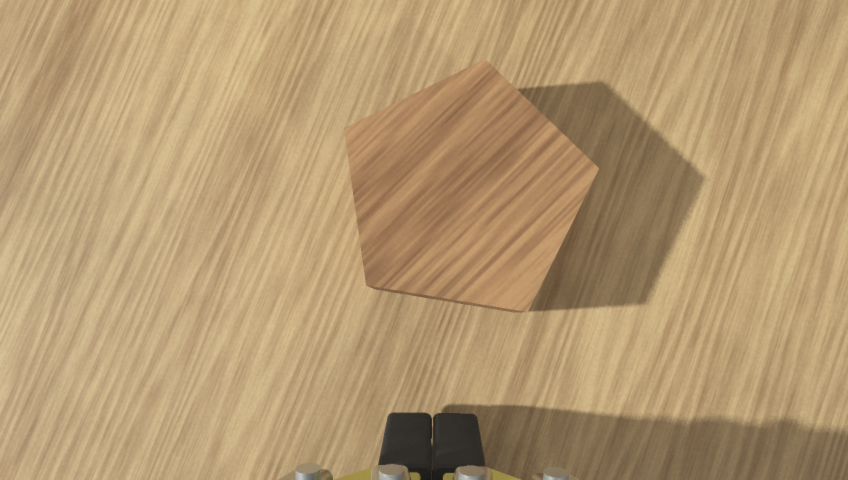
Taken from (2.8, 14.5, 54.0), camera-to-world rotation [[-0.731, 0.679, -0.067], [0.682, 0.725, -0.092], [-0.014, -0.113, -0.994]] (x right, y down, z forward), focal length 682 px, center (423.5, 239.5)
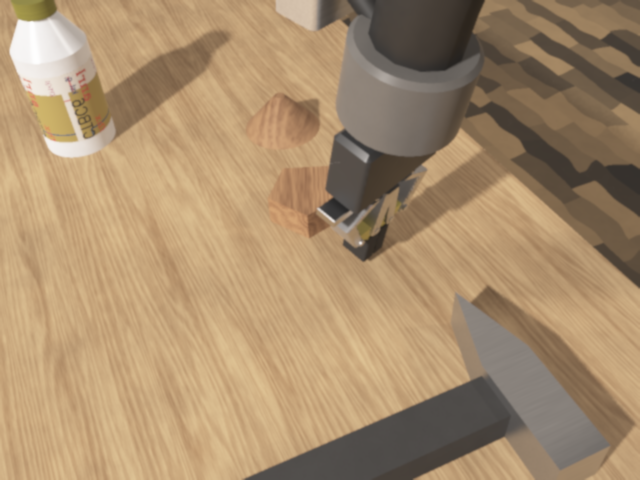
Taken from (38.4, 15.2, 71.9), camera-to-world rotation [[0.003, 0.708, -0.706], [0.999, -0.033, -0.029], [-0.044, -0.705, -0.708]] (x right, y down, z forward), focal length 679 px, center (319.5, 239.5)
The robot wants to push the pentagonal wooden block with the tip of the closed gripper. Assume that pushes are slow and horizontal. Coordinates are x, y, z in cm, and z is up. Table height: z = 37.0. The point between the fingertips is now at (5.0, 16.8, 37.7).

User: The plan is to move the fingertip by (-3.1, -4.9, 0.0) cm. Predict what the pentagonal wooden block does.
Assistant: It slides, and turns clockwise by about 25° (seen from above).

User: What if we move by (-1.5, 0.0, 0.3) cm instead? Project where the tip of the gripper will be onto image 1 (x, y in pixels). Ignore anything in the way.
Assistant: (479, 412)

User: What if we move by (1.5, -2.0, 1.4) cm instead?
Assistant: (313, 446)
